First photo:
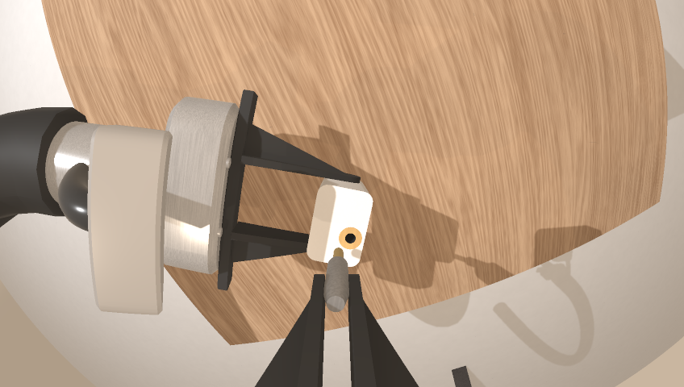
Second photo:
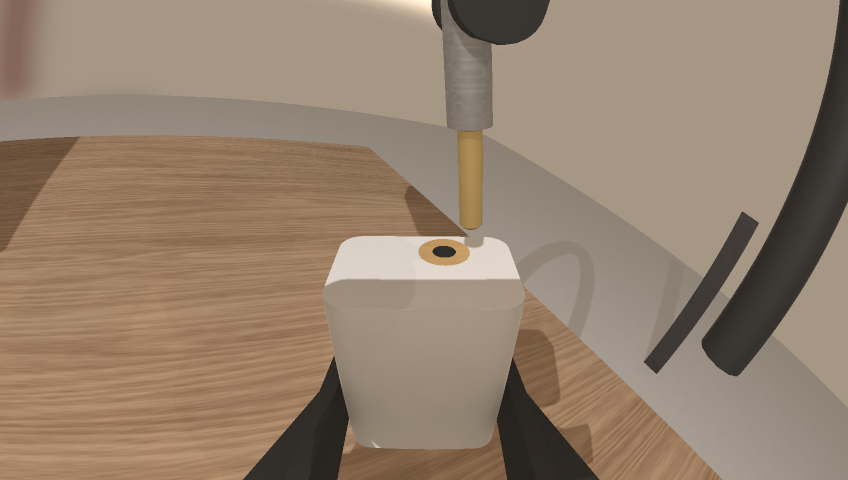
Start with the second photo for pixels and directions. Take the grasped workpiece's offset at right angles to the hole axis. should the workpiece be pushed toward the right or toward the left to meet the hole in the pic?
toward the left

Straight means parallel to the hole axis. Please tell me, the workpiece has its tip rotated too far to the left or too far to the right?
Too far to the right.

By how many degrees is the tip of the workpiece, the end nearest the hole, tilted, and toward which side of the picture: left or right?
3.7° to the right

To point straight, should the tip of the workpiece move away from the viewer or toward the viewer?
toward

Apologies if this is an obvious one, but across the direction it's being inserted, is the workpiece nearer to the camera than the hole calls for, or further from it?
nearer

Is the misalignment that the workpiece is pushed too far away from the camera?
No
